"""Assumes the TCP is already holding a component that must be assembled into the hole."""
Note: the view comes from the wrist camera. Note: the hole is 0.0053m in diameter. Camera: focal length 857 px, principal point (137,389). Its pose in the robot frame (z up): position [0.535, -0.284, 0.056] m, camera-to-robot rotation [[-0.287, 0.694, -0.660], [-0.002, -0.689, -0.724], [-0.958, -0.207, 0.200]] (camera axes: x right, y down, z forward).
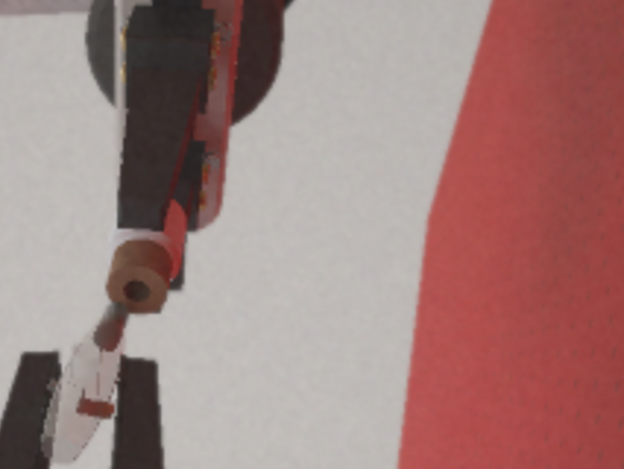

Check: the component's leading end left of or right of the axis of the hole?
Left

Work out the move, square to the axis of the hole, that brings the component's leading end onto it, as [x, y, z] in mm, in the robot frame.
[-0.6, 4.9, -3.5]

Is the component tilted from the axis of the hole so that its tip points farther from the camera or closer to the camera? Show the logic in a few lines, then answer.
If it were straight, the component would be seen about 42° from end-on
It's seen about 35° from end-on
Its rear end leans 42 - 35 = 7° closer to the camera, so its tip points farther from the camera
Final answer: Farther

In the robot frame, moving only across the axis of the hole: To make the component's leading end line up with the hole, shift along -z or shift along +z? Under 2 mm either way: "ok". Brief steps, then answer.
Move right ≈ 2.7 mm, along [-0.16, -0.17, -0.97]
Move farther from the camera ≈ -5.4 mm, along [0.03, -0.99, 0.16]
z: 2.7 × -0.97 + -5.4 × 0.16 = -3.5 mm
Final answer: -z

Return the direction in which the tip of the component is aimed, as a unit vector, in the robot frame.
[-0.99, -0.14, 0.08]

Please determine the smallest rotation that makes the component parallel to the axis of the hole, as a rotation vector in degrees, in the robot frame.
[-1, 5, -8]

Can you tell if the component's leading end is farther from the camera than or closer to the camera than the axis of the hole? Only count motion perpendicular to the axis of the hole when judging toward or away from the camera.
Farther

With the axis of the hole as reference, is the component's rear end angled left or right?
Left
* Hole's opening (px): (136,291)
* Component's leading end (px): (118,310)
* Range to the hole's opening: 16.6 cm
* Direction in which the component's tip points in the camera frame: [0.21, -0.60, 0.77]

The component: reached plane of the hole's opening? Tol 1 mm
Yes
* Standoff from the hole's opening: 0.5 mm
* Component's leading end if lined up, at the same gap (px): (136,292)
